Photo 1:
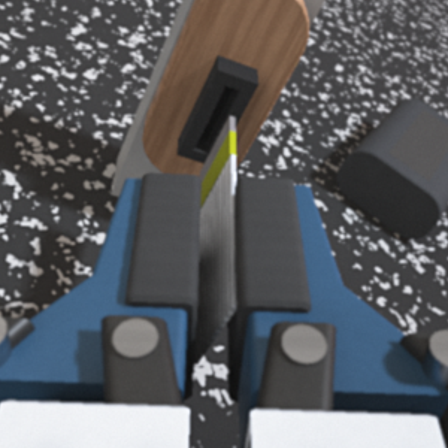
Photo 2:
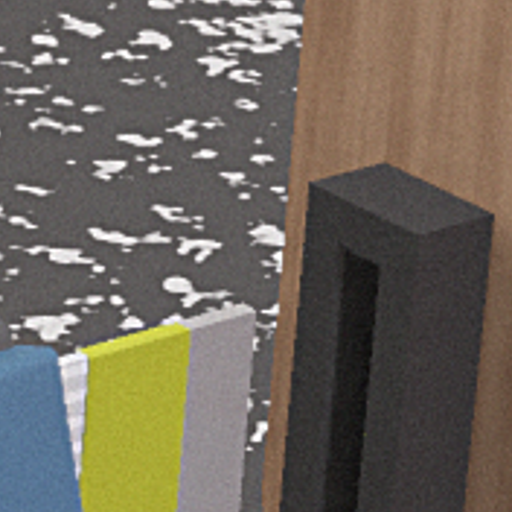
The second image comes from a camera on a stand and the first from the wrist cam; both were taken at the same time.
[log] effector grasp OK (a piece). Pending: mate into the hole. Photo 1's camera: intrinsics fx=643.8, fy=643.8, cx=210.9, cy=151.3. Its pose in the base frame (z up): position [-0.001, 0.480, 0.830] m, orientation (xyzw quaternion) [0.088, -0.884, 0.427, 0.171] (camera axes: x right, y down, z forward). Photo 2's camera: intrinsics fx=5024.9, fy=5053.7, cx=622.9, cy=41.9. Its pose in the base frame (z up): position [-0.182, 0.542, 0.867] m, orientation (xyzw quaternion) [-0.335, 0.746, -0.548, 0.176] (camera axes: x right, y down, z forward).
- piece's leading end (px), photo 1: (216, 146)
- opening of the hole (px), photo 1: (216, 121)
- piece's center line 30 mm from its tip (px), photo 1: (215, 284)
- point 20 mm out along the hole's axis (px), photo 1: (215, 197)
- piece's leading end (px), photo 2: (238, 437)
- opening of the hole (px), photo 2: (344, 401)
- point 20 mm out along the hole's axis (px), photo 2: (20, 502)
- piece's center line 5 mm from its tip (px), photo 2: (157, 462)
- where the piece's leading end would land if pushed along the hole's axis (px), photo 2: (347, 403)
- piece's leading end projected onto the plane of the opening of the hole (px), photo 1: (217, 121)
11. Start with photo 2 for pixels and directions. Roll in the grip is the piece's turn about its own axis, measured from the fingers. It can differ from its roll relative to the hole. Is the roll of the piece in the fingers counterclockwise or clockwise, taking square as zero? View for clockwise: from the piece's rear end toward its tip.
clockwise
